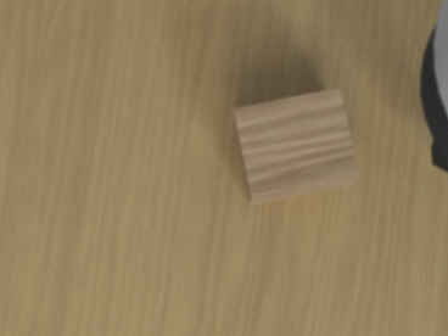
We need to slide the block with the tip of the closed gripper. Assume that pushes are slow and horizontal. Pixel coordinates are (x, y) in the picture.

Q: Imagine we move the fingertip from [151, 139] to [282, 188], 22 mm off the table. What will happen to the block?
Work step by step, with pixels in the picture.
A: In the picture, it goes mostly right.
The center of mass is at [293, 148].
The push's line passes below the center of mass.
Pushing right, below the center of mass, turns it counterclockwise.
Answer: It slides, and turns counterclockwise by about 30° (seen from above).
